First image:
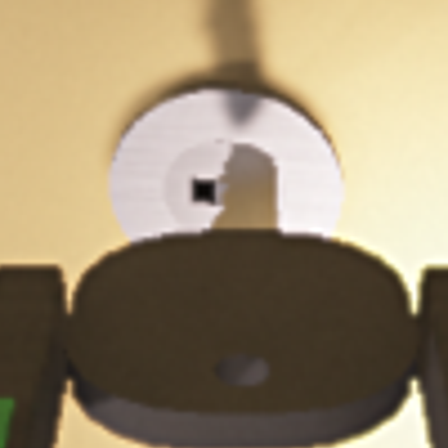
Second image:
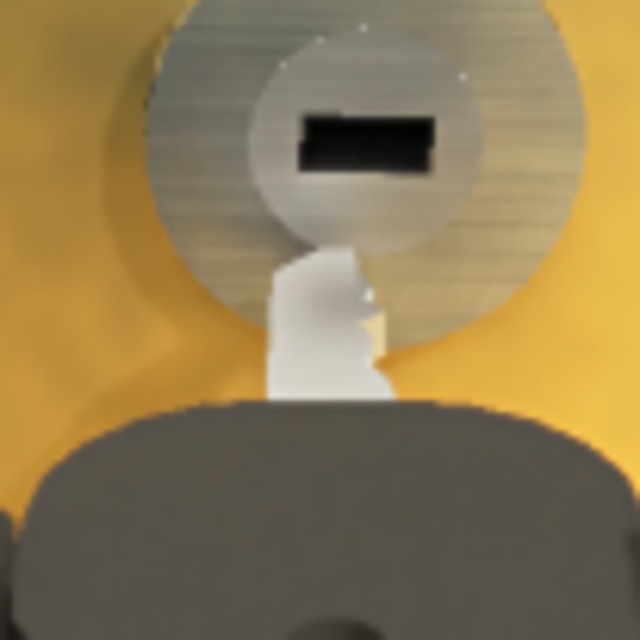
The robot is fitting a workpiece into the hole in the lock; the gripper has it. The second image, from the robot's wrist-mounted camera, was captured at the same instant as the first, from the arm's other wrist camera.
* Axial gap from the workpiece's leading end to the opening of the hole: 2.7 mm
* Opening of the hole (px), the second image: [366, 144]
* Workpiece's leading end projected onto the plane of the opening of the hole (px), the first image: [243, 140]
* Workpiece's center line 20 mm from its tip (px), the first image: [241, 258]
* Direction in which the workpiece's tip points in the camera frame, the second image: [0.00, -0.48, 0.87]
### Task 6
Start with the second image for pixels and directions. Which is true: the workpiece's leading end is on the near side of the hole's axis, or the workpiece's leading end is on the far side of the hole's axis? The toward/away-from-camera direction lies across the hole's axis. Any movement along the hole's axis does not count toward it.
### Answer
Far side
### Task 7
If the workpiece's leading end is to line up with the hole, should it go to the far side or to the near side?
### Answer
Near side
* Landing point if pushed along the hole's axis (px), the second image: [332, 256]
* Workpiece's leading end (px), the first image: [241, 155]
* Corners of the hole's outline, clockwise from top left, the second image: [300, 114], [434, 117], [431, 174], [298, 171]
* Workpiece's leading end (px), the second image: [335, 271]
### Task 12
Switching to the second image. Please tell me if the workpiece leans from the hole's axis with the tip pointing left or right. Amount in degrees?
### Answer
4 deg right
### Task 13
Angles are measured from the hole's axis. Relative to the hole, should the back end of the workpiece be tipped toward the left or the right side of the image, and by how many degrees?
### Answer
Toward the right side, 4 degrees
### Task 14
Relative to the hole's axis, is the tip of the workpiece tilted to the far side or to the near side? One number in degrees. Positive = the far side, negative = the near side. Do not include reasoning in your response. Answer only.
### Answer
-6
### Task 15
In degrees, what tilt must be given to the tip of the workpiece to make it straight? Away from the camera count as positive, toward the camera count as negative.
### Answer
+6°
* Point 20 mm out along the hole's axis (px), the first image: [211, 318]
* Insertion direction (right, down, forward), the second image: [-0.05, -0.38, 0.93]
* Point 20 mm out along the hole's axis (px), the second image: [394, 256]
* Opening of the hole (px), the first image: [225, 192]
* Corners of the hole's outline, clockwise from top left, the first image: [190, 177], [261, 181], [260, 207], [189, 203]
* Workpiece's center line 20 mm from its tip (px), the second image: [335, 451]
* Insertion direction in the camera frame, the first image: [0.05, -0.59, 0.81]
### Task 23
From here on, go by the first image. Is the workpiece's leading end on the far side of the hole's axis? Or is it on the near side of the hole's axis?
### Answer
Near side
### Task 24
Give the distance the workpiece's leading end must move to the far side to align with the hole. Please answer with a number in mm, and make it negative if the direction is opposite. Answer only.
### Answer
6.3
